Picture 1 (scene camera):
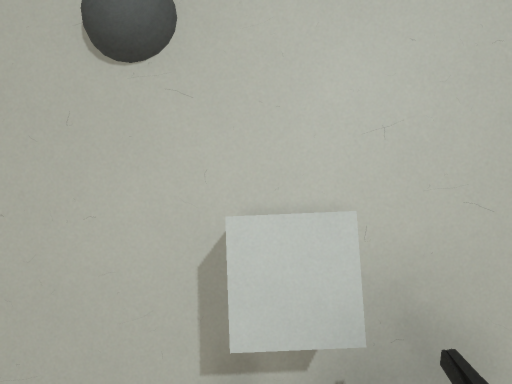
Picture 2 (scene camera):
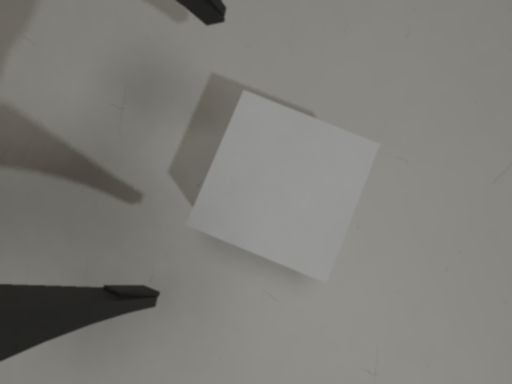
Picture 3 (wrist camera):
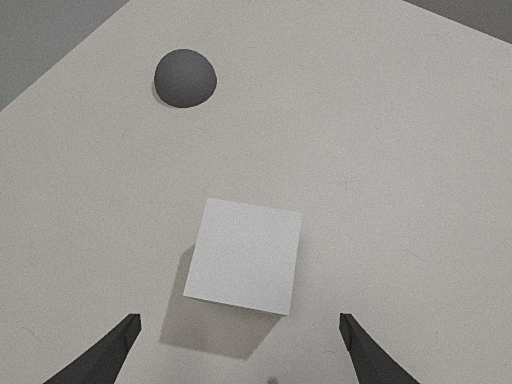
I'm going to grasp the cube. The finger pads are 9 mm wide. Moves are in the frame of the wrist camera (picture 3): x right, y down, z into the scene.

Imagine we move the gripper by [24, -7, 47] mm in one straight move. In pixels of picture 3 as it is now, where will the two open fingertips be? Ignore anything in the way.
[205, 281] and [358, 280]

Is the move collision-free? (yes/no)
no
